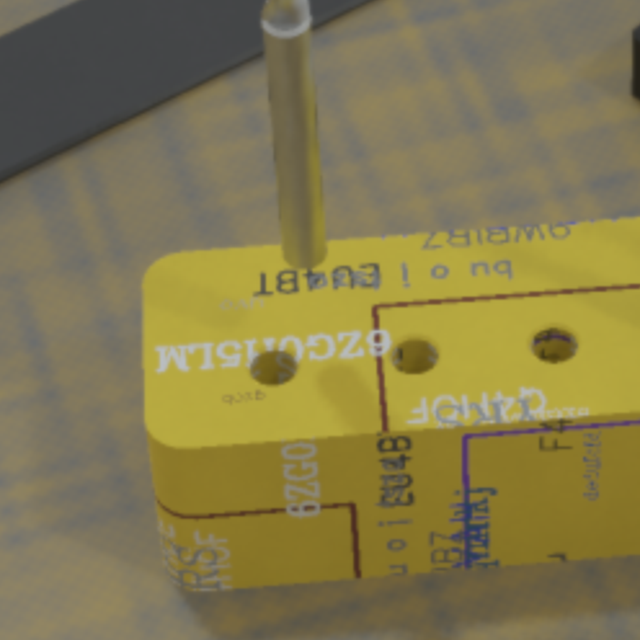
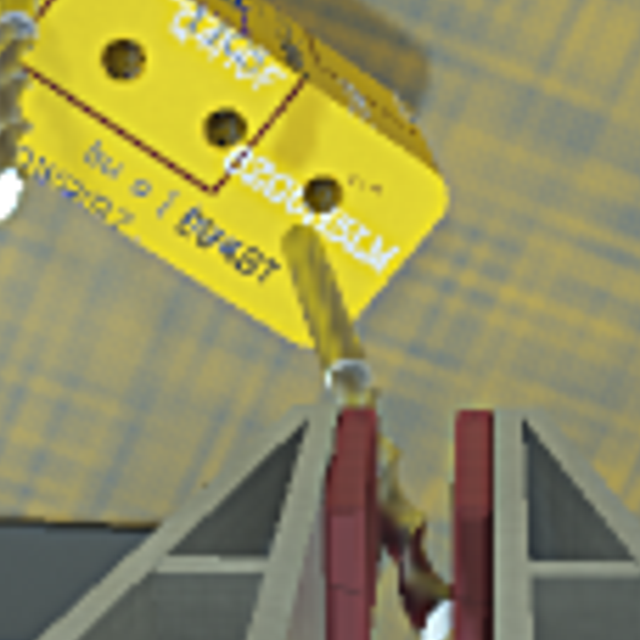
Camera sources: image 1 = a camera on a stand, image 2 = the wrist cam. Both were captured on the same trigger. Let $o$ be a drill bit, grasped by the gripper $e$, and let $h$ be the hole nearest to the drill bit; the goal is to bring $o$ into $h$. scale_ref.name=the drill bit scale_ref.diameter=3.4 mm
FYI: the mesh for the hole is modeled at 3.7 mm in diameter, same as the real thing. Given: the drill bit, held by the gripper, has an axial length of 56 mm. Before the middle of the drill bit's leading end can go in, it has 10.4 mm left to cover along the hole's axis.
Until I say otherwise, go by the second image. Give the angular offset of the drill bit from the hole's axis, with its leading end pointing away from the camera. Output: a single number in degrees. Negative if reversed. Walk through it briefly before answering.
If it were straight, the drill bit would be seen about 26° from end-on
It's seen about 25° from end-on
Its tail end leans 26 - 25 = 1° nearer to the camera, so its leading end points further from the camera
So: +1
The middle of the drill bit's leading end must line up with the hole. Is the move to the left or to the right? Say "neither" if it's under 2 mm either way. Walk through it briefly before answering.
Leading end at [299, 241], hole at [323, 196]
Gap along the axis ≈ 10.4 mm
Pushed straight in, it lands at [286, 190]
Its miss has a component of 33.5 px to the left
Scale that way ≈ 11.38 px/mm
Offset = 33.5 / 11.38 = 2.9 mm
So: right
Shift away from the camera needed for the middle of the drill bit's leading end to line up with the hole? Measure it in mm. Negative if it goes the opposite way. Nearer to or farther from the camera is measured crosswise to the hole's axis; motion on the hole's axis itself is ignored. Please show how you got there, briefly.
The second image: leading end at [299, 241], hole at [323, 196]
The first image: leading end at [305, 255], hole at [273, 365]
Let g be the gap along the axis, d the offset away from the second image's camera, and s the offset to the right in the second image
s ≈ -2.9 mm
In the second image it looks 3.0 mm out along the axis: 0.43 g + 0.9 d + 0.02 s = 3.0
In the first image it looks 8.0 mm out along the axis: 0.67 g + 0.46 d - 0.58 s = 8.0
Solving: g = 10.6 mm, d = -1.6 mm
So: +1.6
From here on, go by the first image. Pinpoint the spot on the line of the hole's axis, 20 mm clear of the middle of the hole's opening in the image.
[257, 181]
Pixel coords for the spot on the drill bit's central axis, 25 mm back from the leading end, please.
[286, 18]
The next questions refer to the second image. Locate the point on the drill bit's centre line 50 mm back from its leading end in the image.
[419, 570]
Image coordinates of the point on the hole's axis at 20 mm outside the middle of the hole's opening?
[354, 300]
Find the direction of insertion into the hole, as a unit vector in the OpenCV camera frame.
[-0.21, -0.42, 0.88]
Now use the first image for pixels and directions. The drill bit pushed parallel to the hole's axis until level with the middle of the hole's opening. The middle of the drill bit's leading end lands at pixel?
[312, 349]
